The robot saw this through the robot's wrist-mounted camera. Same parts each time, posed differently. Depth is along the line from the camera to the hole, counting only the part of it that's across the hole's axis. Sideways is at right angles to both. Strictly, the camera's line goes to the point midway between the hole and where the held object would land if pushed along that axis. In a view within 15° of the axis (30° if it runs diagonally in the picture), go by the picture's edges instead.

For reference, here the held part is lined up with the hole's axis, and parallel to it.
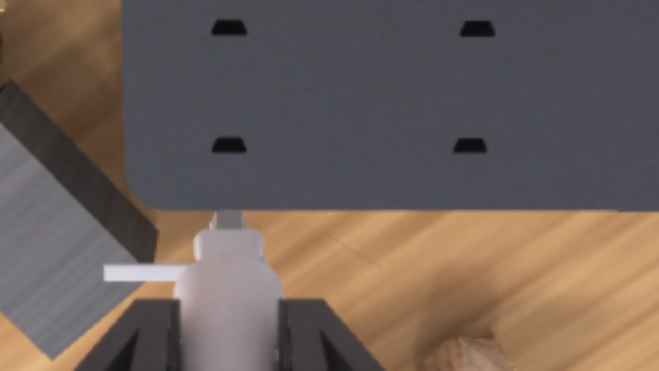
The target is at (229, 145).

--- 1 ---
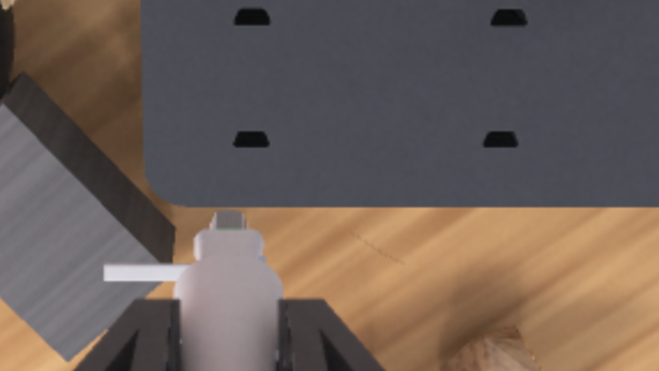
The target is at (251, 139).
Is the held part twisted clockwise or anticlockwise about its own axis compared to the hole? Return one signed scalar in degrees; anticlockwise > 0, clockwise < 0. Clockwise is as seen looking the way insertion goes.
0.0
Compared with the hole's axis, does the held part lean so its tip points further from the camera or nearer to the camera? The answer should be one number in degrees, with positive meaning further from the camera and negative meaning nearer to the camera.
+0.1
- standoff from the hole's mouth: 24.0 mm

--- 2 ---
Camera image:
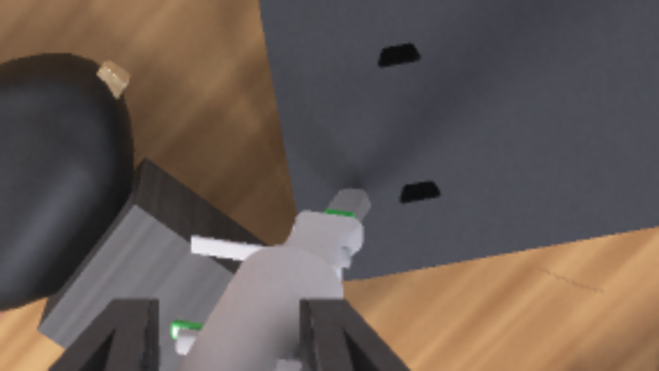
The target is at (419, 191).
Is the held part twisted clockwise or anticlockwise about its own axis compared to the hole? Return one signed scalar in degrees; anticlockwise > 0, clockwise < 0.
-10.9
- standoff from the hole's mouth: 0.7 mm

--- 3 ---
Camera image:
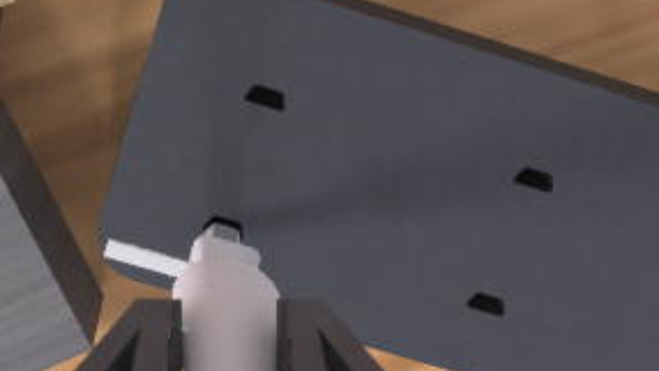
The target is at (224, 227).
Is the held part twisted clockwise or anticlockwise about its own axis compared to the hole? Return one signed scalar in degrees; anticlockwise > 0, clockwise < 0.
0.0
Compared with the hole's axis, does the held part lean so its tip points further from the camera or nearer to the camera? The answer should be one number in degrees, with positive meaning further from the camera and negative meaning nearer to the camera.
0.0
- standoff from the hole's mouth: 1.0 mm

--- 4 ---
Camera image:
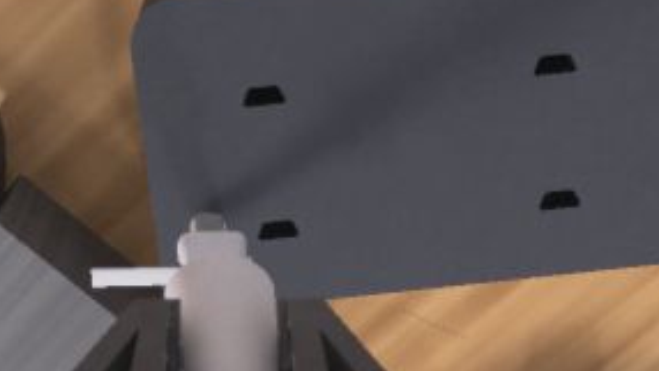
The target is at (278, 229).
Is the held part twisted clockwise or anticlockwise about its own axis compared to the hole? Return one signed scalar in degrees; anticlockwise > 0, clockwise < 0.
-6.5
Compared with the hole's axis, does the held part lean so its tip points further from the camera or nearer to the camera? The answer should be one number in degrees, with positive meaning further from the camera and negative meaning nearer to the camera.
+0.5
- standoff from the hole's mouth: 0.4 mm

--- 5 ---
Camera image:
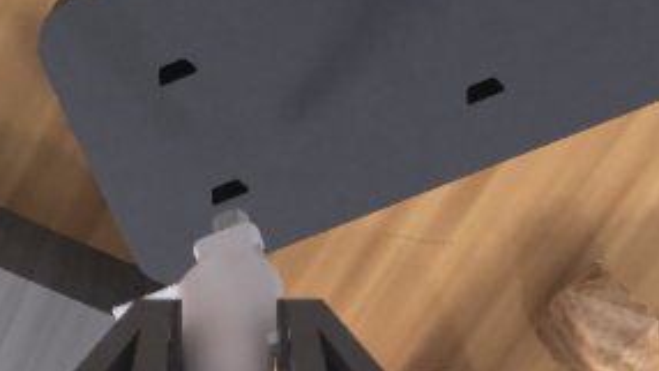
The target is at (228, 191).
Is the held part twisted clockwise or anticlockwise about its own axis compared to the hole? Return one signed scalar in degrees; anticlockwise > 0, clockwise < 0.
0.0
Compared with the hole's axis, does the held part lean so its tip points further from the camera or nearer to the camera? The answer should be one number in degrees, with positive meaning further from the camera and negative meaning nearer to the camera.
+0.3
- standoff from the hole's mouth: 8.5 mm

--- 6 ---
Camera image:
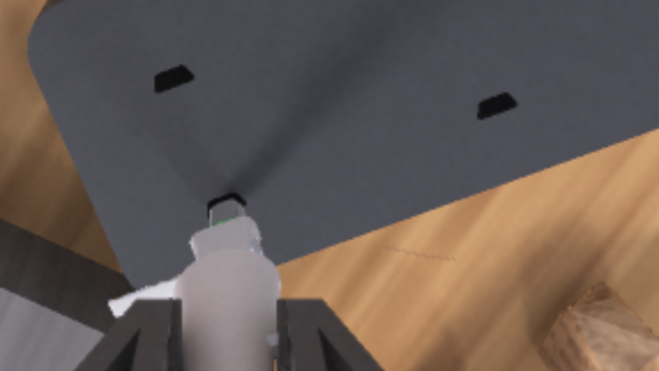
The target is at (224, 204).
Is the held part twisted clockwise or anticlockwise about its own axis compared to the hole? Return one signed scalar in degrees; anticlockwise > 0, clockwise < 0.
0.0
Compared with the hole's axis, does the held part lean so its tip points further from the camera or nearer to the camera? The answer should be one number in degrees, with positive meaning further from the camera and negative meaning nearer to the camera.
0.0
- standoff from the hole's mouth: 0.2 mm

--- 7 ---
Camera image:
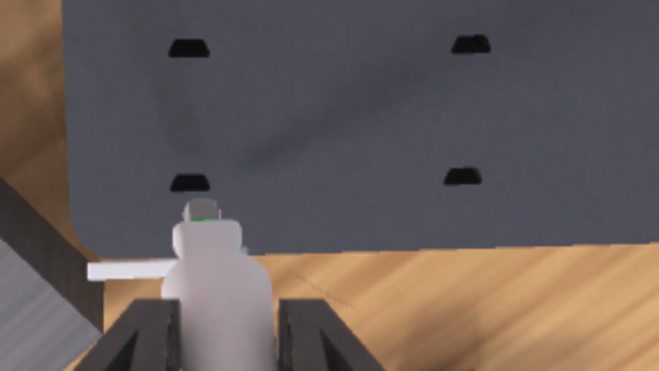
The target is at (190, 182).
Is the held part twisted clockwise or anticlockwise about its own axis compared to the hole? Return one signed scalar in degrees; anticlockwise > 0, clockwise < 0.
+0.7
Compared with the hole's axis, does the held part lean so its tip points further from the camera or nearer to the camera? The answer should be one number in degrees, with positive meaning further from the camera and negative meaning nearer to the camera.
-1.8
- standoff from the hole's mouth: 4.5 mm
